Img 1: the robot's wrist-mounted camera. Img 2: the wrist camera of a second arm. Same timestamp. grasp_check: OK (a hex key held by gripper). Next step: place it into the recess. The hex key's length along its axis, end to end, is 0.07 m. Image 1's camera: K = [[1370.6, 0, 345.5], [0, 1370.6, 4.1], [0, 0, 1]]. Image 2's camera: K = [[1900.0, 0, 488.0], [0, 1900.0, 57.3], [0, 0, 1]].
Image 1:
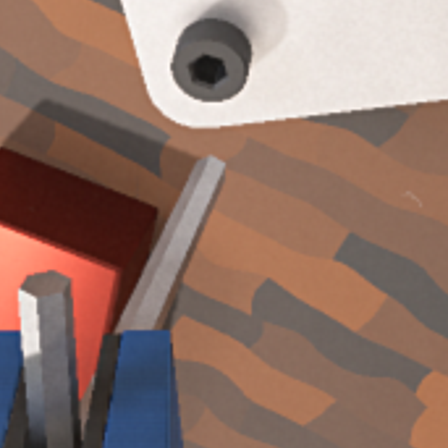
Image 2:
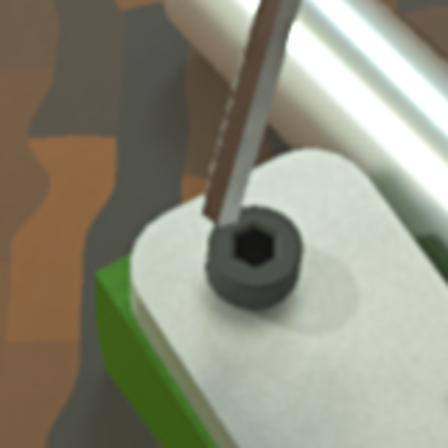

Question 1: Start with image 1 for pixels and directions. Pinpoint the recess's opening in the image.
[209, 71]
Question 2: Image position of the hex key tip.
[211, 169]
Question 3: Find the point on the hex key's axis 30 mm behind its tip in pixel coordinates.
[158, 285]
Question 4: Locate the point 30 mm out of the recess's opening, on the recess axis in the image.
[178, 198]
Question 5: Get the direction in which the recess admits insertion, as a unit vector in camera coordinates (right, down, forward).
[0.04, -0.50, 0.87]
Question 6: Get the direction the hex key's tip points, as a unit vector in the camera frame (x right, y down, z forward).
[0.12, -0.35, 0.93]
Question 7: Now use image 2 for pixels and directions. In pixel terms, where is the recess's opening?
[255, 245]
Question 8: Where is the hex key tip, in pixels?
[219, 211]
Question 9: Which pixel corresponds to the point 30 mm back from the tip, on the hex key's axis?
[270, 32]
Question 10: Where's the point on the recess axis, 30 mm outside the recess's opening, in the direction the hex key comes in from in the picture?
[273, 110]
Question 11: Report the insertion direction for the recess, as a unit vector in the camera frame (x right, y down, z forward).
[-0.16, 0.56, 0.81]
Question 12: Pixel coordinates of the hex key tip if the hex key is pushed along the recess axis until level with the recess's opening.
[213, 276]
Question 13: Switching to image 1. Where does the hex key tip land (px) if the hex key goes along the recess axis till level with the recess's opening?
[225, 106]
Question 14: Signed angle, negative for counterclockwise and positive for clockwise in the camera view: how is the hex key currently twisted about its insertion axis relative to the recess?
10°
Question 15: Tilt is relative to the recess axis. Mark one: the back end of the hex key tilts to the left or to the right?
left
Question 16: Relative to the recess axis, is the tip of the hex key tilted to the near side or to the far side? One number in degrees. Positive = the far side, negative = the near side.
+8
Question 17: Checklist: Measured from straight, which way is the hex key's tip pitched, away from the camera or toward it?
The tip is pitched 8° away from the camera.
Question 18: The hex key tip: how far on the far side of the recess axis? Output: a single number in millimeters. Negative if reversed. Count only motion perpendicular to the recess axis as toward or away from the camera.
+5.5
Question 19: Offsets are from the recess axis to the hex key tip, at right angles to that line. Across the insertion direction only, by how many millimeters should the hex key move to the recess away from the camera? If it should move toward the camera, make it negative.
-5.5 mm
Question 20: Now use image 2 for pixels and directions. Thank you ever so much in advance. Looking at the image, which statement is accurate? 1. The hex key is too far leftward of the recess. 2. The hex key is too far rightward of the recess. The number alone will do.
1
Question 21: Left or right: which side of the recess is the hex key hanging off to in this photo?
left
